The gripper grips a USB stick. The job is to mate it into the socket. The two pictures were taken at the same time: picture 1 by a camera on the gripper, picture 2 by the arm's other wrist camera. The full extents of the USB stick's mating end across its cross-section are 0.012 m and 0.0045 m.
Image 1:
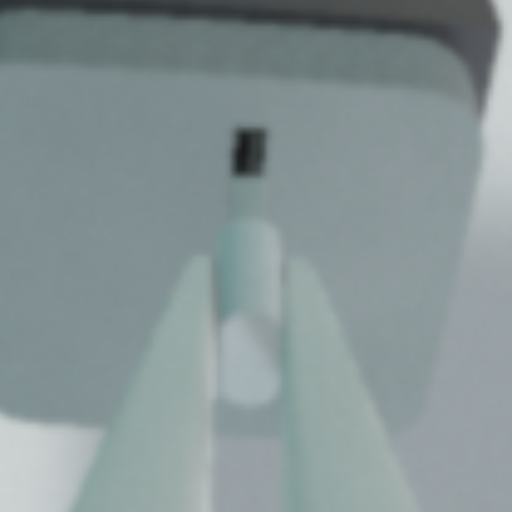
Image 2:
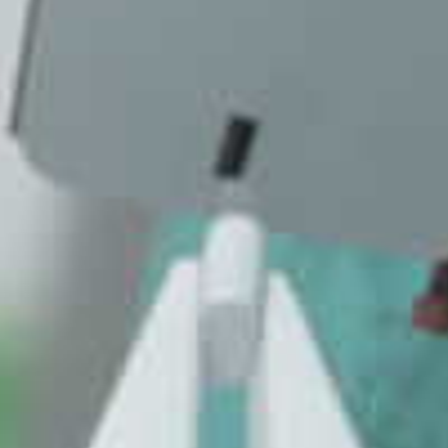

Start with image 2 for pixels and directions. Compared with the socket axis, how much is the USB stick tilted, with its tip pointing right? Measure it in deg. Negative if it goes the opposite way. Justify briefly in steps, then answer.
Tip at [234, 211]
20 mm back along its center line: [227, 299]
If it were straight, that would be at [232, 300]
The difference has a component of 5.2 px left
At about 7.31 px/mm, that's 5.2 / 7.31 = 0.7 mm
Its rear end leans asin(0.7 / 20) = 2° that way, so its tip points right
Answer: +2
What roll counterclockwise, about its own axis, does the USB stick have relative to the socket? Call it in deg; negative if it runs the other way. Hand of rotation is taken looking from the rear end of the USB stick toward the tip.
+3
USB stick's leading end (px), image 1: [245, 211]
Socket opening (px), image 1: [248, 162]
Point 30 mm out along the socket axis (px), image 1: [244, 298]
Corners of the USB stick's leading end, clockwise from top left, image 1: [229, 176], [262, 176], [260, 244], [229, 244]
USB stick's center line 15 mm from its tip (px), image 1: [247, 283]
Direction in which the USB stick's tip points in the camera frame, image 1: [-0.05, -0.65, 0.76]
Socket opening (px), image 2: [236, 149]
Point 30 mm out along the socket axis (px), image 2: [234, 269]
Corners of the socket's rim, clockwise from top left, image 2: [230, 114], [260, 120], [241, 182], [211, 176]
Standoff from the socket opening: 14.2 mm
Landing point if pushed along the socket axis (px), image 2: [234, 158]
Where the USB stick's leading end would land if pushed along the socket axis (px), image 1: [247, 151]
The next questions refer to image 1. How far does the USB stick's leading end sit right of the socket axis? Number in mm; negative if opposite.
-0.2
